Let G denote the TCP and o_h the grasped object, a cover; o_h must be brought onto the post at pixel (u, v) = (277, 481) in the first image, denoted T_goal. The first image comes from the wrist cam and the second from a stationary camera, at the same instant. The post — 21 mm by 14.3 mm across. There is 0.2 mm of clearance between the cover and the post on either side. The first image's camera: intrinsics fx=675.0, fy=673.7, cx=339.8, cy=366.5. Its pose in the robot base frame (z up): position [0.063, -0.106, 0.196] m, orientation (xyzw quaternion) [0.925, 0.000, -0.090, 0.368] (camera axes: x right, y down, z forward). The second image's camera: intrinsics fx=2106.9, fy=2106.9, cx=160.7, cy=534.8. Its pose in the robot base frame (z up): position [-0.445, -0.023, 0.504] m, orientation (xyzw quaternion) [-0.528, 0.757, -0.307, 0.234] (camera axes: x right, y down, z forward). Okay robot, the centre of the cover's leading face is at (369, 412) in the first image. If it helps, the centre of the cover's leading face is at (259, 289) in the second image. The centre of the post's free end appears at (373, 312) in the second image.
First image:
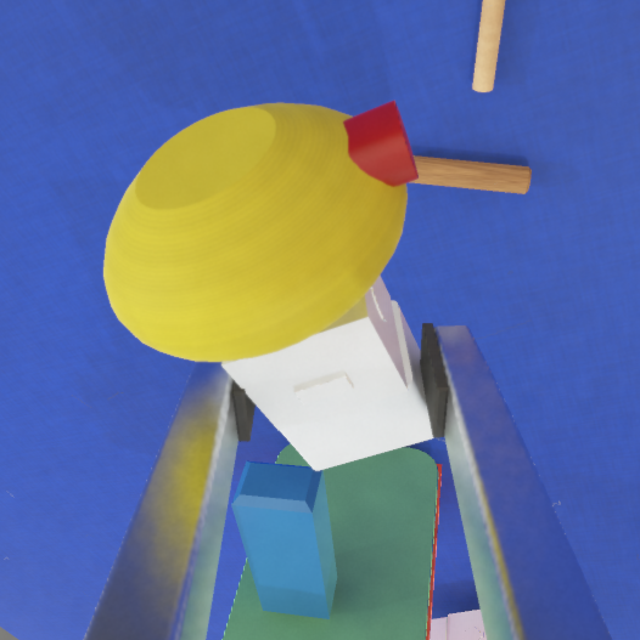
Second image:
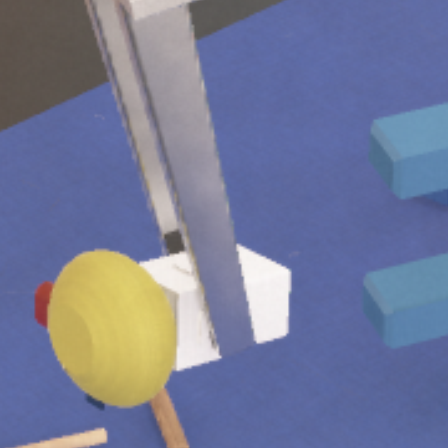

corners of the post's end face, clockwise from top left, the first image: (250, 462), (313, 468), (305, 501), (239, 494)
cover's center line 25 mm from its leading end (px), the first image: (327, 346)
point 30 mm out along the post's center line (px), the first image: (259, 400)
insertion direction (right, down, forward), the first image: [0.07, 0.73, 0.68]
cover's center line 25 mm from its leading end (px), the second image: (196, 306)
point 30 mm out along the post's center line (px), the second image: (282, 335)
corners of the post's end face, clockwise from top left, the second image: (362, 283), (385, 315), (383, 341), (361, 309)
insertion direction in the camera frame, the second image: [0.94, -0.25, 0.22]
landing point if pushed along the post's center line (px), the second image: (341, 268)
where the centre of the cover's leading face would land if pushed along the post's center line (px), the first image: (373, 488)

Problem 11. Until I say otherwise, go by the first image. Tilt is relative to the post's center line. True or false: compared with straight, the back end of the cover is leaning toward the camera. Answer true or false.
true

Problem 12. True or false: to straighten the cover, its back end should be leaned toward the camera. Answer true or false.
false

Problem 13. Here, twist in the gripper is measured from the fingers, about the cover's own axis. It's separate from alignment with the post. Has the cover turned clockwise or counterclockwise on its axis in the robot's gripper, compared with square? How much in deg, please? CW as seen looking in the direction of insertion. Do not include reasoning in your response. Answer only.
4.4 degrees counterclockwise

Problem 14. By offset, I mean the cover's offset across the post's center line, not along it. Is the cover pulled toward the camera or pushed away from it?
pulled

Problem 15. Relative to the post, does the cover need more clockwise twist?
Yes.

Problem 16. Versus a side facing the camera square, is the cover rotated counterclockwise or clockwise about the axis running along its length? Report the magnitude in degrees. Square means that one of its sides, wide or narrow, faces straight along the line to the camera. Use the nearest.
20.2 degrees clockwise

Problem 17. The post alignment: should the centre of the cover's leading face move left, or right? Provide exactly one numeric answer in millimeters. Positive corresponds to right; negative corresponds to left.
-24.0
